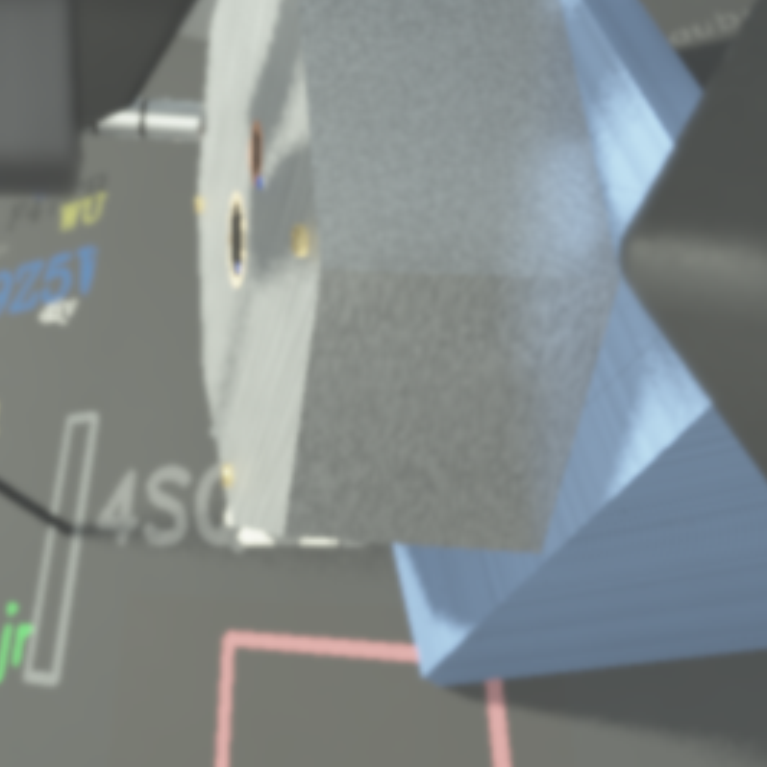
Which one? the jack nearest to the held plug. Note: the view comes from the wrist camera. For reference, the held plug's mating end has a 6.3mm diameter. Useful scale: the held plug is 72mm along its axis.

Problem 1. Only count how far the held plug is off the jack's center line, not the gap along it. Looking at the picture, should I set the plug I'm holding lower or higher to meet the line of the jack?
lower
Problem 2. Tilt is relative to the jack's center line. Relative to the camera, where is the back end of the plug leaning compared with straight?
Away from the camera
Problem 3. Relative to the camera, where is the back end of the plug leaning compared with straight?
Away from the camera
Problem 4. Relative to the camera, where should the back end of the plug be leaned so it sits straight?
Toward the camera
